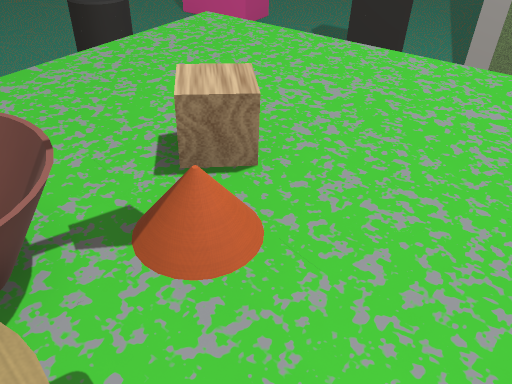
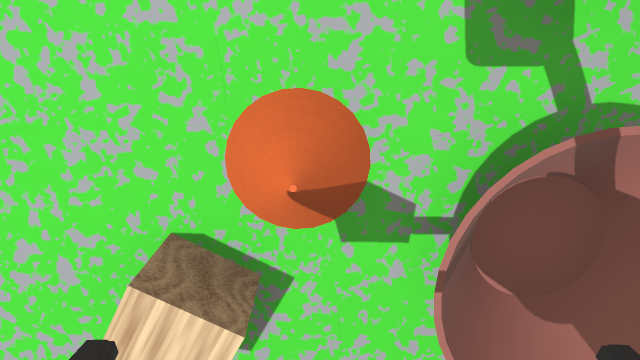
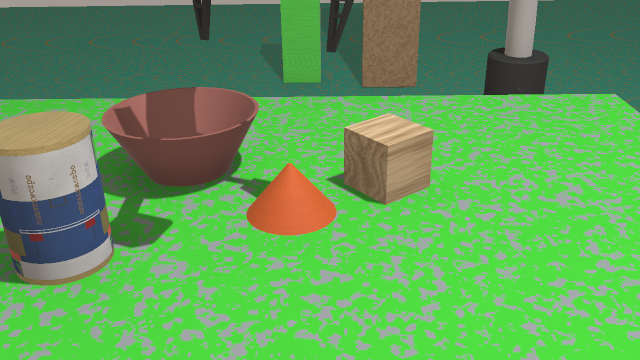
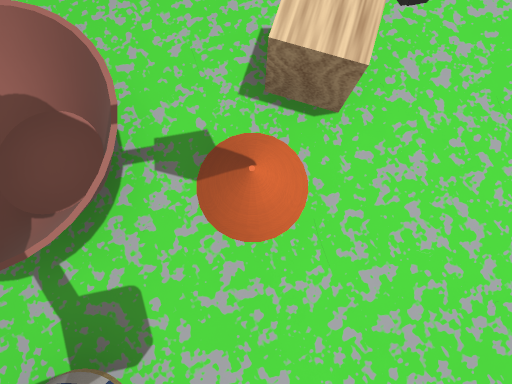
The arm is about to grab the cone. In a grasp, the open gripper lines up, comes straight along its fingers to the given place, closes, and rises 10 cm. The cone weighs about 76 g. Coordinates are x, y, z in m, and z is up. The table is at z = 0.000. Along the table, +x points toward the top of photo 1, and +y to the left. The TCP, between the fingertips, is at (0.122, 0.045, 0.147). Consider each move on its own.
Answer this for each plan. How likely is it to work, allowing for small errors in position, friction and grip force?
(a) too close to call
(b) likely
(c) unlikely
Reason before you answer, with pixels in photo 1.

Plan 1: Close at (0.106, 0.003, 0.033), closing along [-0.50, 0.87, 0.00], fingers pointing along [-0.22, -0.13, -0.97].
Open fingertips: (132, 247) and (315, 187)
Their height above the table: 0.033 m
Way in: clear.
Between the pads: nothing. They close 0.013 m to the side of it.
Answer: c

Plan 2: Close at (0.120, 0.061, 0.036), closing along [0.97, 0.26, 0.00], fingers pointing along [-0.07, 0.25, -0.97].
Open fingertips: (126, 143) and (132, 260)
Their height above the table: 0.036 m
Way in: clear.
Between the pads: nothing. They close 0.020 m to the side of it.
Answer: c
